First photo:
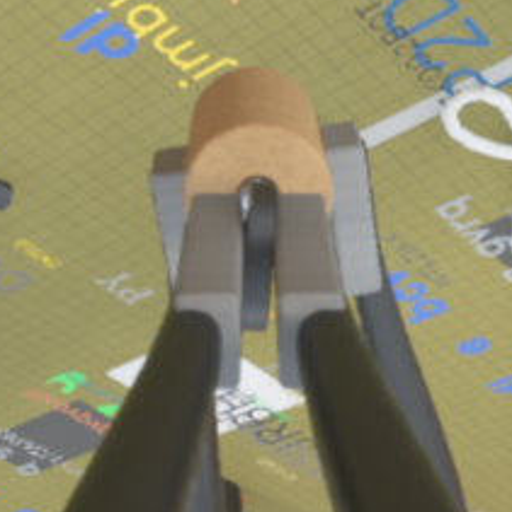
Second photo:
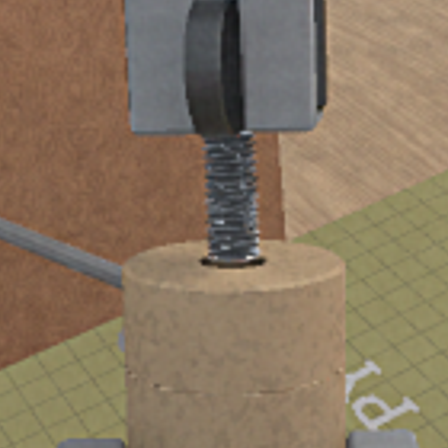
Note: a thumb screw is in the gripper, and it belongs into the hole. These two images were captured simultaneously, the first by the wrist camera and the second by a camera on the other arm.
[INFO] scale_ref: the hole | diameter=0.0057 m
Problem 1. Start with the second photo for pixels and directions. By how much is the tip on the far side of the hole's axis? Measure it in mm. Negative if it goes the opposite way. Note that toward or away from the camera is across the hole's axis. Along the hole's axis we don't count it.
0.2
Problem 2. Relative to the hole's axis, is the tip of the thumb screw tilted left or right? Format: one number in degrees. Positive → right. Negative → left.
1
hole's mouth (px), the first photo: (257, 196)
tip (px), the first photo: (257, 195)
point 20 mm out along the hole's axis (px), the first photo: (262, 272)
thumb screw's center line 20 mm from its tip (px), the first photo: (258, 267)
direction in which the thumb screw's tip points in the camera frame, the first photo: [0.01, -0.20, 0.98]
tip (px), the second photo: (233, 257)
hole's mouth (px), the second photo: (233, 260)
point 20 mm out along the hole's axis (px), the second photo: (229, 34)
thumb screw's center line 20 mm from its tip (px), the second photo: (224, 32)
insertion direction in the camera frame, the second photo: [0.02, 0.99, 0.14]
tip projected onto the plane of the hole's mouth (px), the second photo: (233, 260)
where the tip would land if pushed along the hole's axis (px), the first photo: (257, 194)
